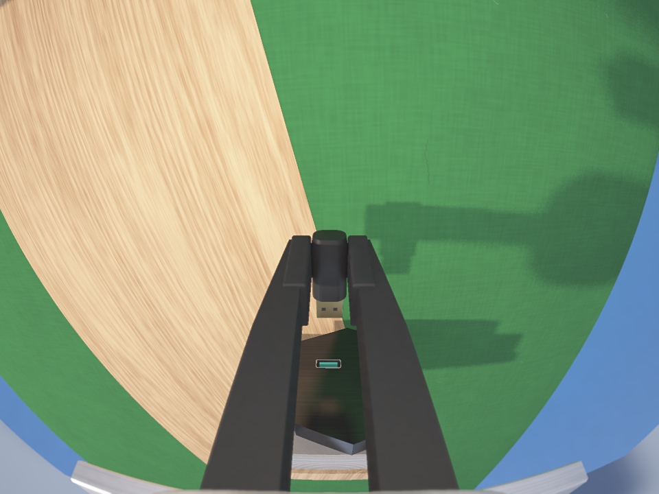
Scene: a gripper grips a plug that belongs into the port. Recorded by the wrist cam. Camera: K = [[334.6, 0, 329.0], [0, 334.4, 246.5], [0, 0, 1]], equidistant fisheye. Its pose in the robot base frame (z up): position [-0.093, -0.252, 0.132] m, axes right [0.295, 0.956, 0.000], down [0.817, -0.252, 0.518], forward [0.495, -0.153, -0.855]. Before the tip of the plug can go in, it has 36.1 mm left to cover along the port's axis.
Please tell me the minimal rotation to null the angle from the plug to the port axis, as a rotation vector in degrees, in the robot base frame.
[0, 0, -1]
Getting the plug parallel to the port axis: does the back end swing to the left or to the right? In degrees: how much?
Right, 1°
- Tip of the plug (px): [329, 315]
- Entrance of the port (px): [328, 363]
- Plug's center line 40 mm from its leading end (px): [329, 241]
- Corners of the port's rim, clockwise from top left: [316, 359], [340, 360], [340, 367], [316, 367]
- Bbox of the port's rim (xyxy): [316, 359, 340, 367]
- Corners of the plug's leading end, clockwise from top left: [316, 311], [342, 311], [342, 318], [316, 318]
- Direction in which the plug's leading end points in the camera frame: [0.00, 0.86, 0.52]
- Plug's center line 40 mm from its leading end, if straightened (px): [330, 241]
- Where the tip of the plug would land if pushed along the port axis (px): [328, 363]
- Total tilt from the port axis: 1°
